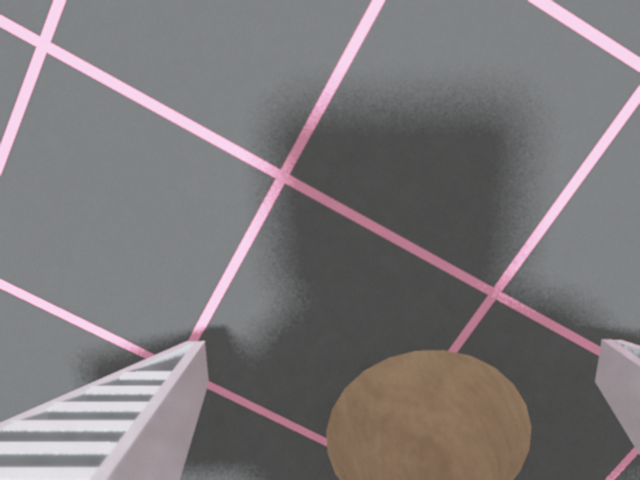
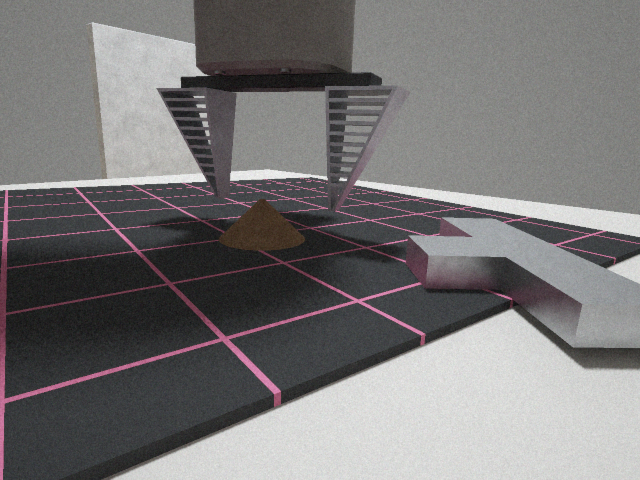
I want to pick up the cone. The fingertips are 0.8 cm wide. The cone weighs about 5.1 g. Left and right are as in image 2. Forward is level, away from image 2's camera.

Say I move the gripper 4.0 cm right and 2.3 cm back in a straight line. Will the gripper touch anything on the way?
No
